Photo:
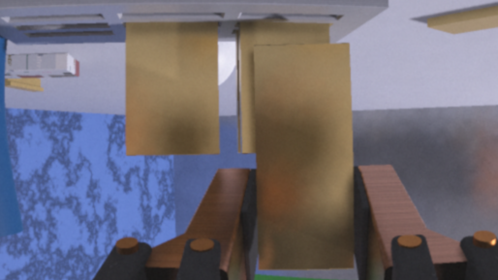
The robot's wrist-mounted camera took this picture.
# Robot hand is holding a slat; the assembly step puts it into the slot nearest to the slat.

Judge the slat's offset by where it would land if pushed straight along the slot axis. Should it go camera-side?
Yes.

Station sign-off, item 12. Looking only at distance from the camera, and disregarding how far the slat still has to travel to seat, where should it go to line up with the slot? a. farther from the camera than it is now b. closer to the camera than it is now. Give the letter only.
b

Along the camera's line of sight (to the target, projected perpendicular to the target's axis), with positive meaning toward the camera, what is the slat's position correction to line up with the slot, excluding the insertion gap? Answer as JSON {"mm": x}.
{"mm": 3.2}

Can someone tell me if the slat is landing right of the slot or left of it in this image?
It's landing right of it.
